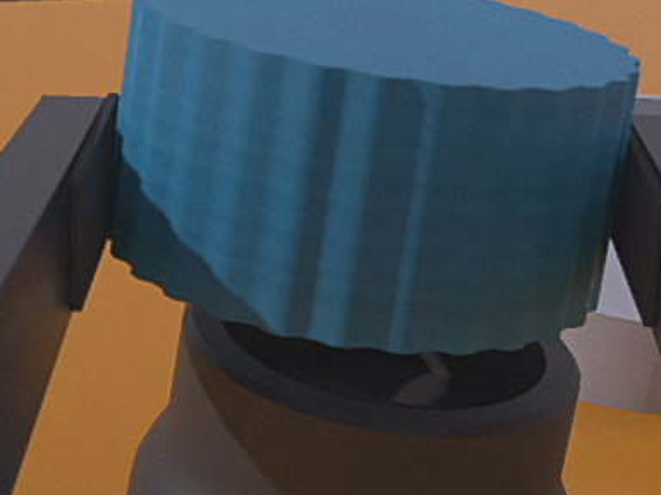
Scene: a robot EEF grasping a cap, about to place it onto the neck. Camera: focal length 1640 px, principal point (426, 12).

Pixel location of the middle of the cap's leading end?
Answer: (353, 253)

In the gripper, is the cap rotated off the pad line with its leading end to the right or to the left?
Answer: Left

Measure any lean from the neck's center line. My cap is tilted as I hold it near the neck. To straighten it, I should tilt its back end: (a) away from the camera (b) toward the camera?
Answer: b

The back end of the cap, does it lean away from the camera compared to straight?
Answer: Yes

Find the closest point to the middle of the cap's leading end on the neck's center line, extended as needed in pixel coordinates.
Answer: (400, 246)

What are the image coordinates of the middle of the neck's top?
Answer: (384, 331)

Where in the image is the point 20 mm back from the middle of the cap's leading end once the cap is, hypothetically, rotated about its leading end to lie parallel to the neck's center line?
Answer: (390, 46)

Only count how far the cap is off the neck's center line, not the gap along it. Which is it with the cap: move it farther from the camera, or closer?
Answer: Move it farther from the camera, 4.1 mm.

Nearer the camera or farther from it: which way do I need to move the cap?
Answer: Farther from it.

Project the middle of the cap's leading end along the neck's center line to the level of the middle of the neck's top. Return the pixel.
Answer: (338, 340)

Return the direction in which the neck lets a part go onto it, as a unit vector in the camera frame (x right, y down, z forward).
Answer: [-0.17, 0.96, 0.21]

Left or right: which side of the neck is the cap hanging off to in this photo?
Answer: left

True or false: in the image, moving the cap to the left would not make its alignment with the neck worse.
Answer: False

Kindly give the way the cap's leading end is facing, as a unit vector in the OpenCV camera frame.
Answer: [-0.15, 0.97, 0.18]

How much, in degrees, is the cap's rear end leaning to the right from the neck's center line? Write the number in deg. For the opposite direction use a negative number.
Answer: -1

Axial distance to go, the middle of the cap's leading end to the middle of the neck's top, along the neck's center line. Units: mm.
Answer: 8.8 mm

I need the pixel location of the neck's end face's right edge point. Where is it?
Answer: (574, 365)
